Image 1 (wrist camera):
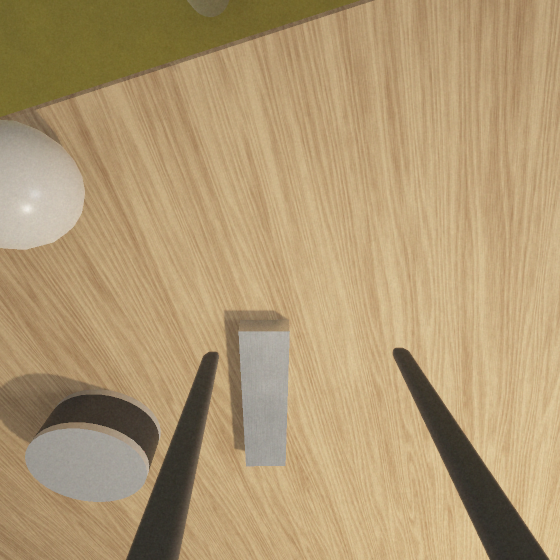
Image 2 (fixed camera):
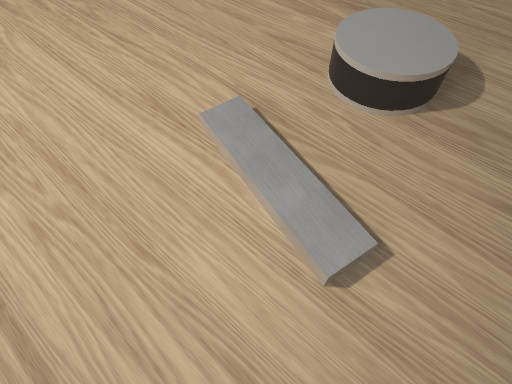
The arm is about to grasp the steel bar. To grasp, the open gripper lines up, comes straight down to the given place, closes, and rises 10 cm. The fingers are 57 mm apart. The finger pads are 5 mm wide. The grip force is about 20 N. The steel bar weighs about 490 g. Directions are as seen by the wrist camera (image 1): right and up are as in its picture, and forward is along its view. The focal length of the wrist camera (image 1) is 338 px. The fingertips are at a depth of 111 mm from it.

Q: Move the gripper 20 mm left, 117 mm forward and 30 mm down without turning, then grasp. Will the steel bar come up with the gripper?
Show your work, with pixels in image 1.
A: Open fingertips: (220, 360) and (305, 359)
Their height above the table: 16 mm
Way in: clear.
Between the pads: nothing. They close 2 mm short of it.
Answer: No

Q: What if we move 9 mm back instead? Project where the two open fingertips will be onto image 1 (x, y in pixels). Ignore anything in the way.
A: (213, 362) and (402, 357)

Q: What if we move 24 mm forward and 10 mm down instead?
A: (229, 368) and (372, 365)

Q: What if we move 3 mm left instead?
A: (209, 355) and (383, 351)

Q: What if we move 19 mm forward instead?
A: (227, 344) and (376, 341)

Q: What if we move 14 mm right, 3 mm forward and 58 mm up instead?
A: (263, 179) and (432, 176)

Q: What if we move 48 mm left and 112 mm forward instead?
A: (176, 317) and (263, 315)

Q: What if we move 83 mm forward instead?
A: (245, 323) and (344, 321)
